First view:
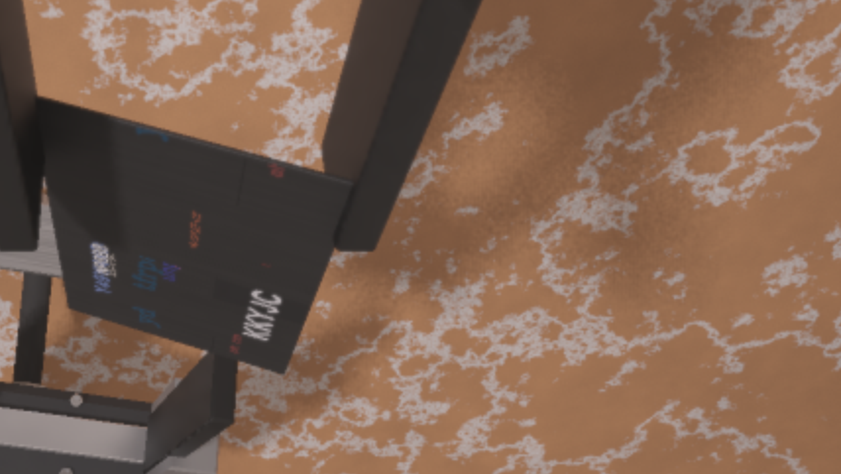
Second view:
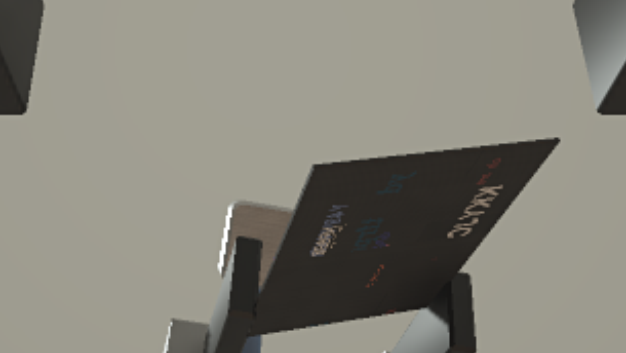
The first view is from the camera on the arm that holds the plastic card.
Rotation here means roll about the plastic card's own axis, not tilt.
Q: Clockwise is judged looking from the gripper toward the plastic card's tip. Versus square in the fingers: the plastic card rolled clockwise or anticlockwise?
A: Clockwise
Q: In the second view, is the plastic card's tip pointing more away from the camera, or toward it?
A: Toward
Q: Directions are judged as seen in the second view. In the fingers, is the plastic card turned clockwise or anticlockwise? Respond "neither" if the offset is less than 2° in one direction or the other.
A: Anticlockwise
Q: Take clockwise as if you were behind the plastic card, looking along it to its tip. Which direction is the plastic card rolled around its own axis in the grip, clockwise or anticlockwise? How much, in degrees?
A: Clockwise, 18°
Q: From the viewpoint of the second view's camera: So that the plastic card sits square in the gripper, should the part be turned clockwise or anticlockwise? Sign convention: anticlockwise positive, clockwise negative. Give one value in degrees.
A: -18
